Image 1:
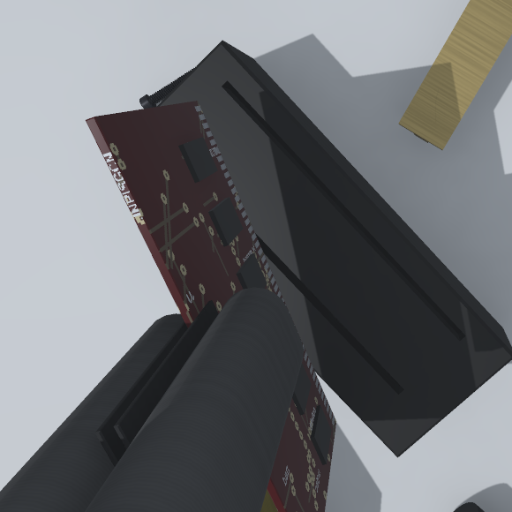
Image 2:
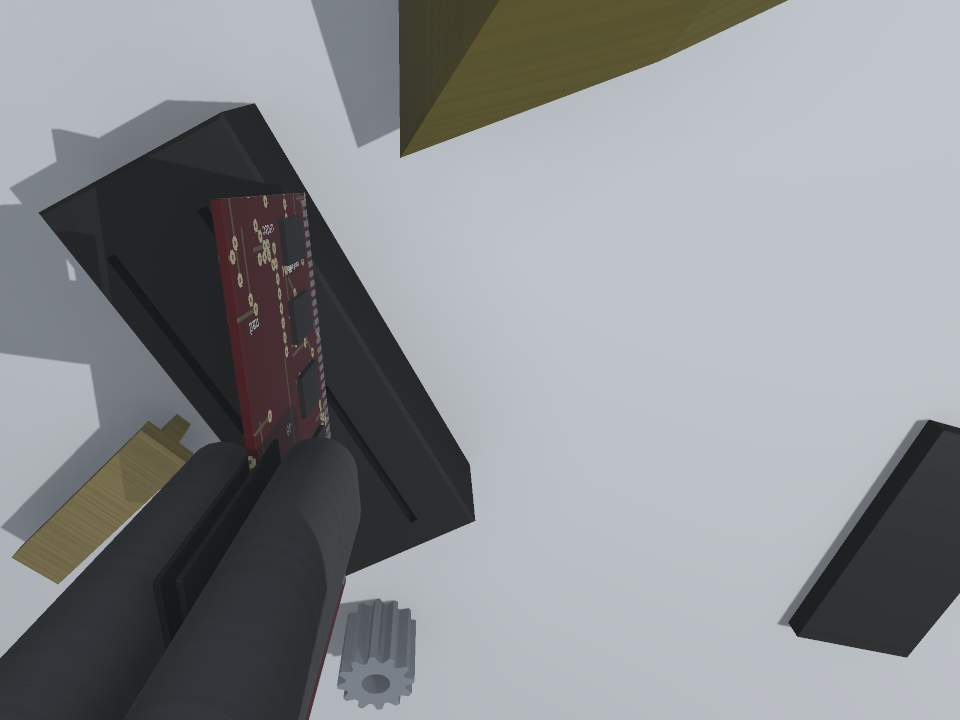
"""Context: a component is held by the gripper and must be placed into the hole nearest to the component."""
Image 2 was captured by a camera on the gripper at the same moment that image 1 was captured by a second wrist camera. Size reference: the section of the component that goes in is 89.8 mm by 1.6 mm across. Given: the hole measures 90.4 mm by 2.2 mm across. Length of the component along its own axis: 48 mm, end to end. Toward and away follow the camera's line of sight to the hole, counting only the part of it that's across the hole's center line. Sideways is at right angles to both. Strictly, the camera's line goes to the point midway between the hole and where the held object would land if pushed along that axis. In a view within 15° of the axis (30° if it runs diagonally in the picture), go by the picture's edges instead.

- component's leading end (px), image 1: (270, 275)
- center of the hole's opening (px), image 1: (285, 270)
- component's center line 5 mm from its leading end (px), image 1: (266, 282)
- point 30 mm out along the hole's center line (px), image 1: (249, 296)
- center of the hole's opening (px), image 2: (321, 384)
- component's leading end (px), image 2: (323, 403)
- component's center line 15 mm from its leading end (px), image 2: (309, 428)
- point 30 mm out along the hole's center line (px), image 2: (296, 458)
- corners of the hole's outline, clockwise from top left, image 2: (202, 218), (211, 213), (414, 515), (407, 518)
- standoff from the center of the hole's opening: 7.8 mm
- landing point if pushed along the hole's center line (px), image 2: (328, 386)
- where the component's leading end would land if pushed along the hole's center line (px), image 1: (278, 269)

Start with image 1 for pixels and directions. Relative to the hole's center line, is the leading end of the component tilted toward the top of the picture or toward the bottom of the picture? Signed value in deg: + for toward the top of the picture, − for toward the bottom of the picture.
8.9

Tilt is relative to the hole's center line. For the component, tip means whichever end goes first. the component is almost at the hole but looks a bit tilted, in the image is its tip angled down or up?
its tip is angled up.

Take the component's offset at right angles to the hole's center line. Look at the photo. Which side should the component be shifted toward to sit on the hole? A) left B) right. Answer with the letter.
B

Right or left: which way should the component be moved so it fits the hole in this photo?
right

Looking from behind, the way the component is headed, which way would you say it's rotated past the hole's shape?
Clockwise.

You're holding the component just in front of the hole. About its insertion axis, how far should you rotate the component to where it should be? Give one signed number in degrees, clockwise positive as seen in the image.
-24.1°

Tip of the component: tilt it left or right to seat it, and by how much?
Right by 4.4°

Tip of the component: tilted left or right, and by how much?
Left by 4.4°
